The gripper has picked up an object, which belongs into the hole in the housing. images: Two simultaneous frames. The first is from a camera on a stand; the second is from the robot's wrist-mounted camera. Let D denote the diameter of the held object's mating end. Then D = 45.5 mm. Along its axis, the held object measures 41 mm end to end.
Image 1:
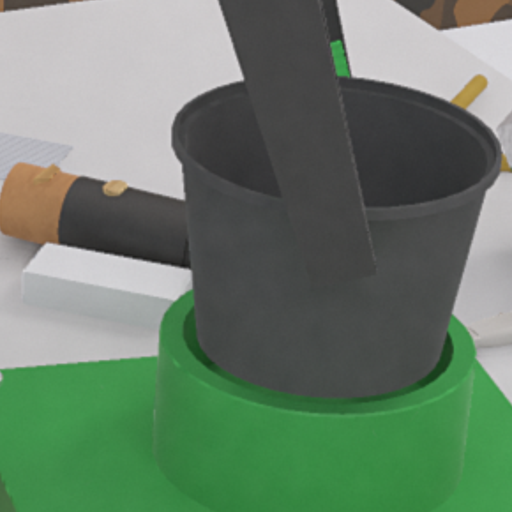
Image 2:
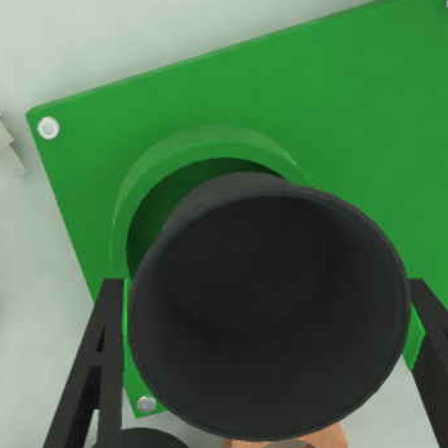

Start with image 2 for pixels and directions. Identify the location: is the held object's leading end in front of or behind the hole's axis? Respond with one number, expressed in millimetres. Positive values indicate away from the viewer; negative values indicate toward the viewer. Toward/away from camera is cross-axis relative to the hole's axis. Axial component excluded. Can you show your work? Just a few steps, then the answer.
Image 2: leading end at (243, 255), hole at (221, 251)
Image 1: leading end at (318, 338), hole at (318, 337)
Let g be the gap along the axis, d the offset away from image 2's camera, and s the offset to the right in image 2
s ≈ 5.2 mm
In image 2 it looks 2.8 mm out along the axis: 0.36 g + 0.93 d - 0.04 s = 2.8
In image 1 it looks -0.3 mm out along the axis: 0.89 g - 0.19 d - 0.42 s = -0.3
Solving: g = 2.6 mm, d = 2.2 mm
=> 2.2
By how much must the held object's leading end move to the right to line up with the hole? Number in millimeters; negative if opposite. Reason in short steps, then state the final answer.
Leading end at (243, 255), hole at (221, 251)
Gap along the axis ≈ 2.7 mm
Pushed straight in, it lands at (242, 252)
Its miss has a component of 19.7 px to the right
Scale that way ≈ 3.76 px/mm
Offset = 19.7 / 3.76 = 5.2 mm
=> -5.2
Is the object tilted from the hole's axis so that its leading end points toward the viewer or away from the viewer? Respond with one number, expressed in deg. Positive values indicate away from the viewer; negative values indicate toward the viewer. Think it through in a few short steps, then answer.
Leading end at (243, 255)
30 mm back along its center line: (260, 302)
If it were straight, that would be at (260, 302)
The difference has a component of 0.0 px away from the viewer
At about 4.02 px/mm, that's 0.0 / 4.02 = 0.0 mm
Its back end leans asin(0.0 / 30) = 0° that way
=> 0
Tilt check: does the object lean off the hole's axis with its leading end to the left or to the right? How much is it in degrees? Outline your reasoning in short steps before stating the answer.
Leading end at (243, 255)
30 mm back along its center line: (260, 302)
If it were straight, that would be at (260, 302)
The difference has a component of 0.2 px to the left
At about 4.5 px/mm, that's 0.2 / 4.5 = 0.0 mm
Its back end leans asin(0.0 / 30) = 0° that way
=> 0°
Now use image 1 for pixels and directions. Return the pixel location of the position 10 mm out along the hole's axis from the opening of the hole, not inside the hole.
(322, 290)
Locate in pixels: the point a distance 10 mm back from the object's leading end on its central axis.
(323, 290)
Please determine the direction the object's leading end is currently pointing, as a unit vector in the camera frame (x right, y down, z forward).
[-0.06, 0.89, 0.45]
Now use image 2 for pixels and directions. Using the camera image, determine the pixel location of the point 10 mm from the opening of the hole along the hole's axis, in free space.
(225, 264)
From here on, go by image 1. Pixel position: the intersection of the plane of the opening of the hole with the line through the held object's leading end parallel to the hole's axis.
(317, 351)
